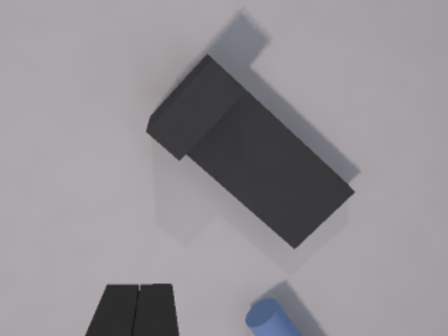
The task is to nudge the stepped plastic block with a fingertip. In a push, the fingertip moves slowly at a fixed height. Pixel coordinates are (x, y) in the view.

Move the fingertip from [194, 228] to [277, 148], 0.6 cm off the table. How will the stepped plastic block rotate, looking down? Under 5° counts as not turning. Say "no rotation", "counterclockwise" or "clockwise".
counterclockwise
